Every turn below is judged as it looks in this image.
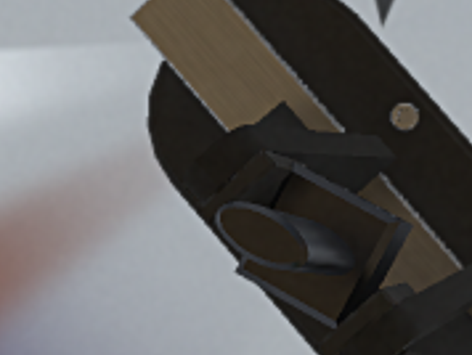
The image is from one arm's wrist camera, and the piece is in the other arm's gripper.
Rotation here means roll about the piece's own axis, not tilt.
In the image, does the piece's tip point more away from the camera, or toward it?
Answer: Toward
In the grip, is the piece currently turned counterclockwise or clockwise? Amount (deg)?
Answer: Counterclockwise, 20 degrees
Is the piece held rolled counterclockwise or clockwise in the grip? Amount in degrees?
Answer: Counterclockwise, 20 degrees
